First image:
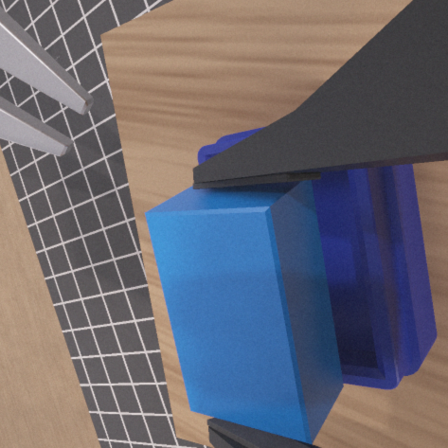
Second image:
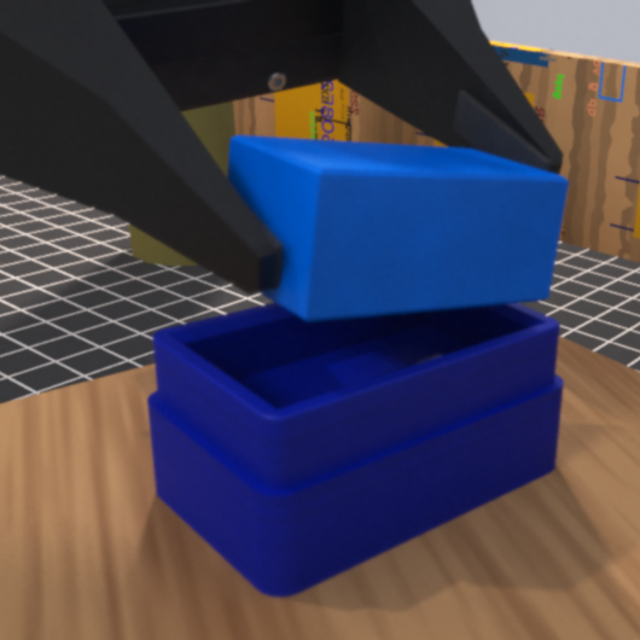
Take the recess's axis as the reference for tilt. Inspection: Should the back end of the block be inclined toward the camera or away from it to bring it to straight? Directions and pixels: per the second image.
The back end should be inclined 5° toward the camera.

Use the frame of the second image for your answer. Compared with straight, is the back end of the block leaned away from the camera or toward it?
Away from the camera

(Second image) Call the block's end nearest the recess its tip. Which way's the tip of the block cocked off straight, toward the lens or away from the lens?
Toward

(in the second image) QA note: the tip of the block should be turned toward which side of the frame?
Right

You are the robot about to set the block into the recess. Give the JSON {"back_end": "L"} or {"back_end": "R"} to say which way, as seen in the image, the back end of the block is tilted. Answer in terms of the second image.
{"back_end": "R"}

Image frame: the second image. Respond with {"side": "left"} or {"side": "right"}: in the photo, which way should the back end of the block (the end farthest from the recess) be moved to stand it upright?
{"side": "left"}

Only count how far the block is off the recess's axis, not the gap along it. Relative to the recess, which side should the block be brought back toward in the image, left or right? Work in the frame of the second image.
Left
